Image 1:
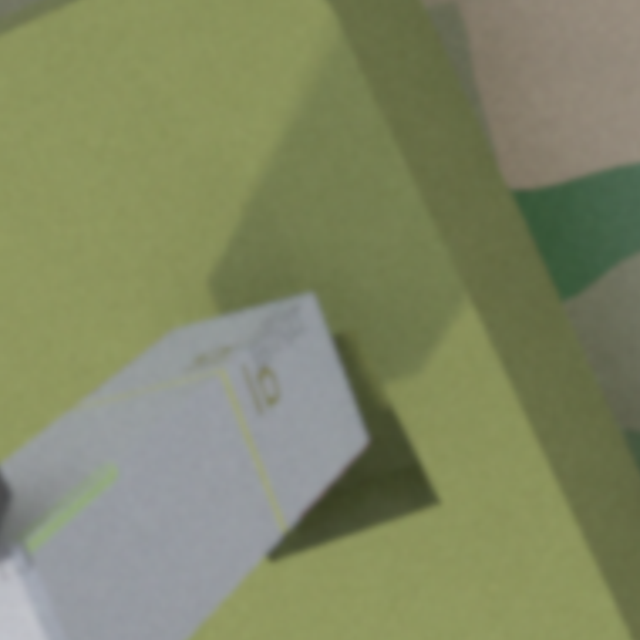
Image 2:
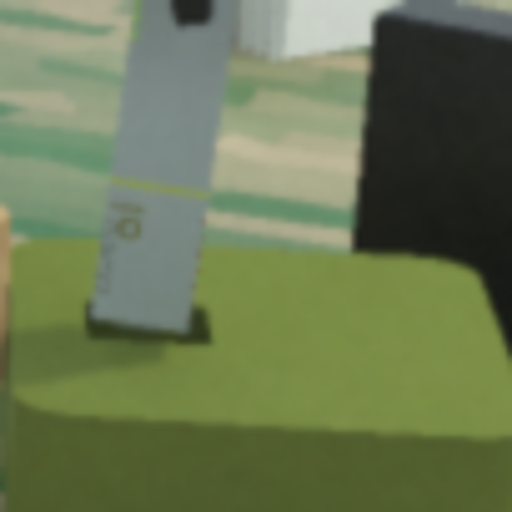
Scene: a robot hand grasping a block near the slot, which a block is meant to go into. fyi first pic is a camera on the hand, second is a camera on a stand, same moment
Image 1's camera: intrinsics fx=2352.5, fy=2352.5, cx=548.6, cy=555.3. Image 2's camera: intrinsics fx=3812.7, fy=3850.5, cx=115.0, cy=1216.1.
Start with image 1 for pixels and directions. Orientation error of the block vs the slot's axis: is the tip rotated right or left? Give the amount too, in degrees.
right, 5°
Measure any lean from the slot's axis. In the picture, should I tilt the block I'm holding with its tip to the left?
Yes
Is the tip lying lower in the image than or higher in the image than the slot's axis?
higher
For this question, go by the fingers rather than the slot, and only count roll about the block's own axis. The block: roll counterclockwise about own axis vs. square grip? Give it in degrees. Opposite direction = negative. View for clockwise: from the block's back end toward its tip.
-5
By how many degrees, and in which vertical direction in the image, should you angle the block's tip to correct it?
2° up
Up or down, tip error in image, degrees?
Down 2°
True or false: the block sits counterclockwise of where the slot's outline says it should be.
False.
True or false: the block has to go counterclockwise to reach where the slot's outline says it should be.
True.
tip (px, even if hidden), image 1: [274, 382]
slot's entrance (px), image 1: [310, 448]
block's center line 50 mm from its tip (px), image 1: [12, 622]
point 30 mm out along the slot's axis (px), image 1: [211, 598]
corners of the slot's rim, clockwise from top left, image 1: [179, 393], [354, 327], [442, 504], [269, 563]
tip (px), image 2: [141, 313]
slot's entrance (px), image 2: [147, 322]
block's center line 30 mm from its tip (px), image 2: [170, 111]
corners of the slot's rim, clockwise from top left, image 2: [84, 300], [206, 307], [212, 345], [87, 338]
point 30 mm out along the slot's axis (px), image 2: [162, 118]
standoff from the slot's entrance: 3.8 mm
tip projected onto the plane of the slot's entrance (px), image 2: [139, 338]
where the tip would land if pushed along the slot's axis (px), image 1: [286, 366]
